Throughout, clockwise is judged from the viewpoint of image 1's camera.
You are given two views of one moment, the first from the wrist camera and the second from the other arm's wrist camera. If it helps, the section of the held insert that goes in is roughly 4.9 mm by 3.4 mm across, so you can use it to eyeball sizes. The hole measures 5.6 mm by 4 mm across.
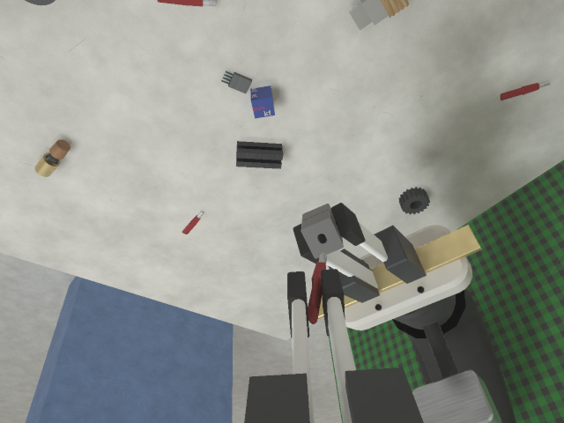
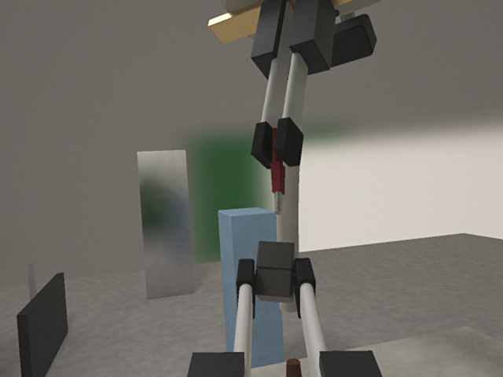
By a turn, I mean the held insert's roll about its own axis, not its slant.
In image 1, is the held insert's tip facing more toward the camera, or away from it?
Away

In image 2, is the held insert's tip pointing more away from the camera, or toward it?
Toward
